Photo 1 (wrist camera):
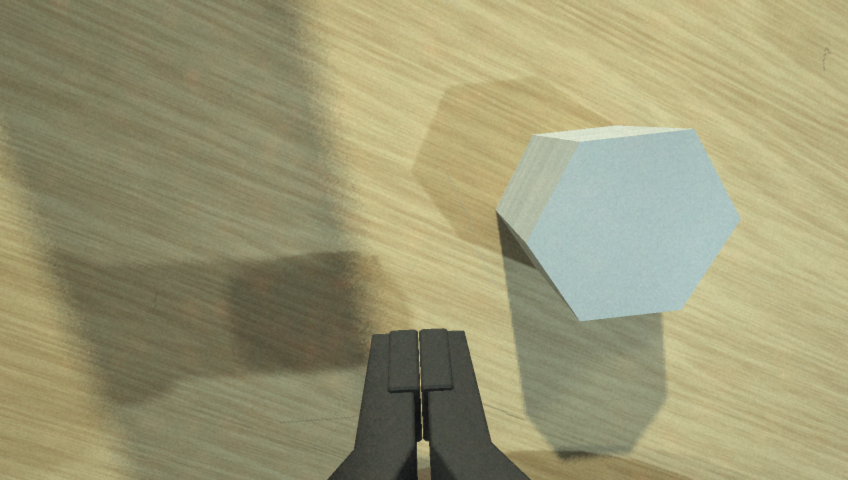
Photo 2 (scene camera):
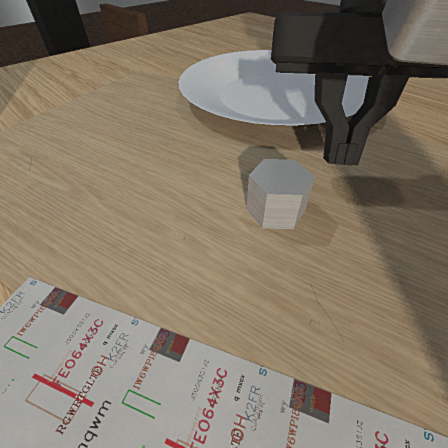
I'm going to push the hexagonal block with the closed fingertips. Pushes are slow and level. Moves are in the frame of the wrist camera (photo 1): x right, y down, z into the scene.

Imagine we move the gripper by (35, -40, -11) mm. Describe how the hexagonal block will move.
It slides, and turns clockwise by about 35° (seen from above).

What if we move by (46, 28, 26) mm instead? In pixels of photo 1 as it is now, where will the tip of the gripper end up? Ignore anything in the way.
(567, 425)

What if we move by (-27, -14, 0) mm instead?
(314, 303)
